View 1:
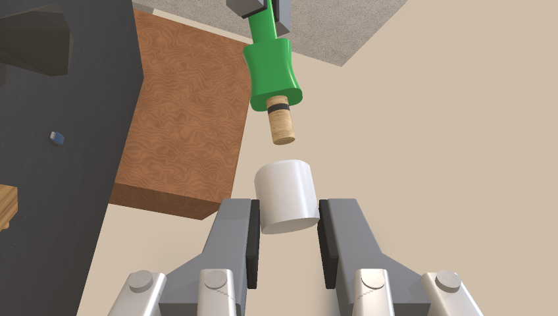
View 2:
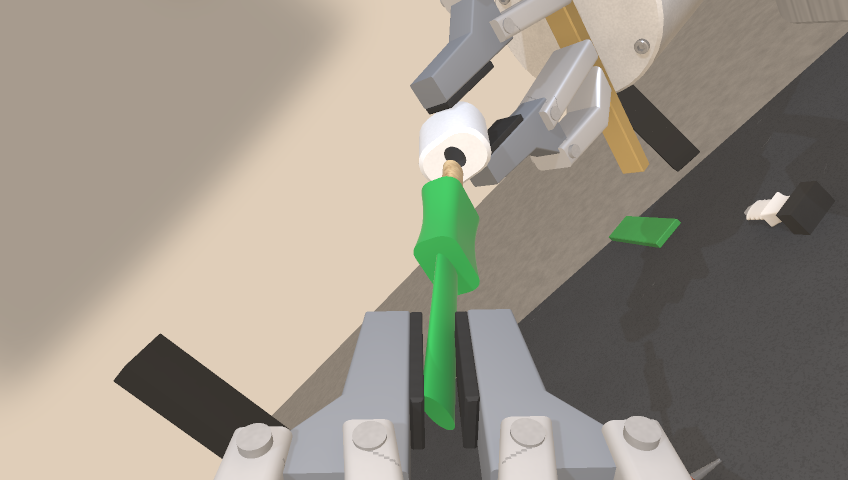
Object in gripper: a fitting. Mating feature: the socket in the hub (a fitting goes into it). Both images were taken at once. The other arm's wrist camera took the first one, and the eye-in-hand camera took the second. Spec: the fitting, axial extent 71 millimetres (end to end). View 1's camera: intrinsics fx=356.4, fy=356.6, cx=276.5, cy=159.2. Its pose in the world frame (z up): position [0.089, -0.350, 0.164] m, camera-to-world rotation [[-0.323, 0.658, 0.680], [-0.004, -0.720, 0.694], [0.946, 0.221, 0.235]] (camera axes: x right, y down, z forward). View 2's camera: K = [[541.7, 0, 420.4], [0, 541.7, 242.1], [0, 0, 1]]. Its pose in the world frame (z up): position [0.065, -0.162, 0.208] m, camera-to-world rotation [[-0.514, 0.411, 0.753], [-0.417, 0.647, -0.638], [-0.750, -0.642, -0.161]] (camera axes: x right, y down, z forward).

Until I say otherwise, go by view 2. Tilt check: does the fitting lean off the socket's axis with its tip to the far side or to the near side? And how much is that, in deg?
2.1° to the near side

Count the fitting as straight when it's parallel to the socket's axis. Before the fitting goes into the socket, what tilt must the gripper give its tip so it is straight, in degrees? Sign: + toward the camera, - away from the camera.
-2.1°

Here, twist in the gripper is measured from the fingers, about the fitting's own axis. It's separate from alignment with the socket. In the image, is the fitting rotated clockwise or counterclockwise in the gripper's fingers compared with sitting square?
counterclockwise

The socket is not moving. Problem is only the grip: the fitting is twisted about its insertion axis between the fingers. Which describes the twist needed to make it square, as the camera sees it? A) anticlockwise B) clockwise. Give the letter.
B

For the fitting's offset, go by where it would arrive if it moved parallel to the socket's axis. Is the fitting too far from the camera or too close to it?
Too close to the camera, by 1.6 mm.

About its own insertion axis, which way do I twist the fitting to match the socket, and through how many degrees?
Counterclockwise, through 14.1 degrees.

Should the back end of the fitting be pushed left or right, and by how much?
Right, 4.5°

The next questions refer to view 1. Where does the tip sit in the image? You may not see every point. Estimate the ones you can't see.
(284,141)

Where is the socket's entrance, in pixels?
(283,169)

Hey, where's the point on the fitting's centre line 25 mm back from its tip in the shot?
(272,77)

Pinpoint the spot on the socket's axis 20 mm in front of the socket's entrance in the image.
(273,111)

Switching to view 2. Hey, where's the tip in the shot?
(453,170)

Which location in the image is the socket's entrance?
(455,157)

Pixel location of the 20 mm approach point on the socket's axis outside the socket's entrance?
(458,197)

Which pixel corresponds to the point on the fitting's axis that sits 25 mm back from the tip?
(449,231)

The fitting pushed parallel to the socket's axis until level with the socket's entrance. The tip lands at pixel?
(451,152)

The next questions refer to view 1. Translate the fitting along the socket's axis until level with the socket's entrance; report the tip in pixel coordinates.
(289,169)
